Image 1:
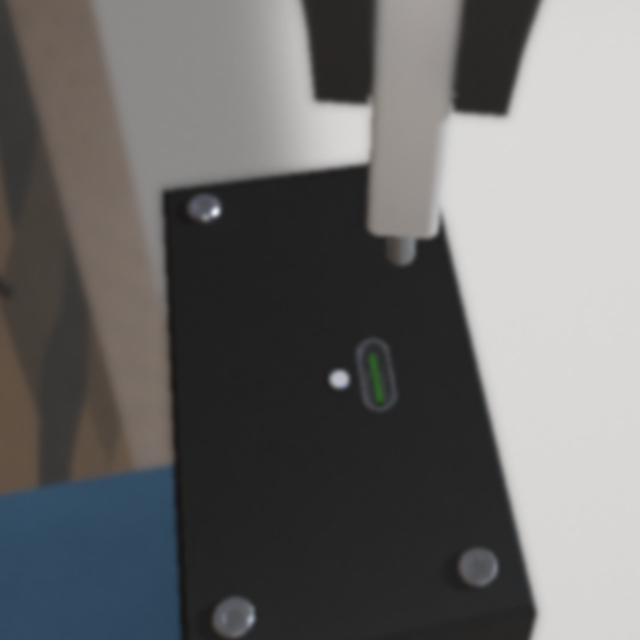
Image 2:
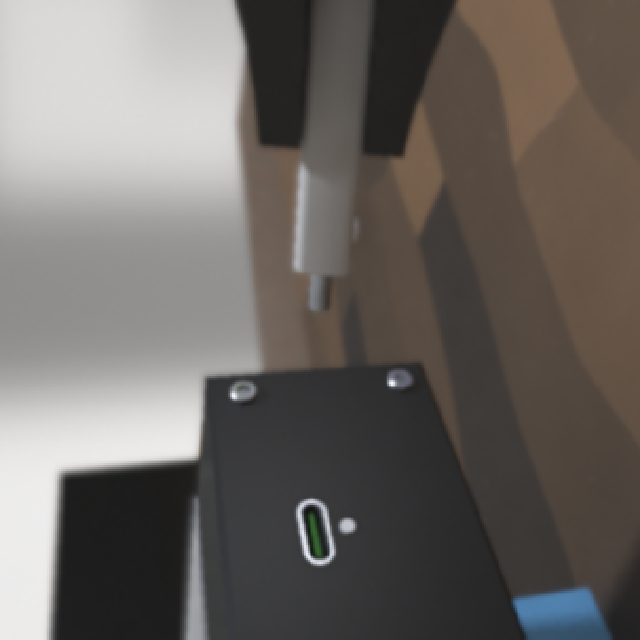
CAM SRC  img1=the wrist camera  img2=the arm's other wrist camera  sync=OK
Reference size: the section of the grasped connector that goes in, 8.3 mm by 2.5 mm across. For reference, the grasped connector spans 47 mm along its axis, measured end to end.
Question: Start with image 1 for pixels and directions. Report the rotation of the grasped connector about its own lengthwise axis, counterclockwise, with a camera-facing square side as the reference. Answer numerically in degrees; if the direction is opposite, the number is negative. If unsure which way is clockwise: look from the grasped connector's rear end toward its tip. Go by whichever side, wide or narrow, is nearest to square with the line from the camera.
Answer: 0
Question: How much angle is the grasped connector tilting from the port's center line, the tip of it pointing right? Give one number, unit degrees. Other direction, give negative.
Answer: -3
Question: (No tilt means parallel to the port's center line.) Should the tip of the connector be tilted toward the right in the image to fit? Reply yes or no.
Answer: yes
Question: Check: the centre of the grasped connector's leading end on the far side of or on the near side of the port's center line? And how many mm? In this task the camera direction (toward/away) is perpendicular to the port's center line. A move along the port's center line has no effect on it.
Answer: 5.8 mm to the near side
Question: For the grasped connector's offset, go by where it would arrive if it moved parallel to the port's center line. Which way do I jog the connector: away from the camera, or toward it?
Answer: away
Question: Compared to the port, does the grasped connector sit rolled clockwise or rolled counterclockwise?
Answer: Clockwise
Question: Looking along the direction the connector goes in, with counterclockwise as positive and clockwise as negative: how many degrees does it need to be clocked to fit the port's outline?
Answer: 13°
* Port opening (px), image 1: [376, 374]
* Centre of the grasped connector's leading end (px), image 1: [402, 229]
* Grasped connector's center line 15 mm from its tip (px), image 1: [410, 119]
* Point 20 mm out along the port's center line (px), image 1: [371, 280]
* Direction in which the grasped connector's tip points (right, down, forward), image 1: [-0.12, 0.65, 0.75]
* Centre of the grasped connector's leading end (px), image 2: [321, 289]
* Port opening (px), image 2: [315, 531]
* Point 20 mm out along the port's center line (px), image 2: [333, 428]
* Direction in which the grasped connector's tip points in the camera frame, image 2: [-0.11, 0.84, 0.54]
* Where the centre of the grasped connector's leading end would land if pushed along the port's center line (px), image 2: [290, 494]
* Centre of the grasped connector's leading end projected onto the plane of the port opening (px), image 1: [404, 417]
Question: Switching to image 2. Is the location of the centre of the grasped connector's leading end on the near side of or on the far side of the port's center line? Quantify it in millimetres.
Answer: 5.2 mm to the far side
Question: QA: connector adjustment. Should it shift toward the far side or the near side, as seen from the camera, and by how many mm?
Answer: Near side, 5.2 mm
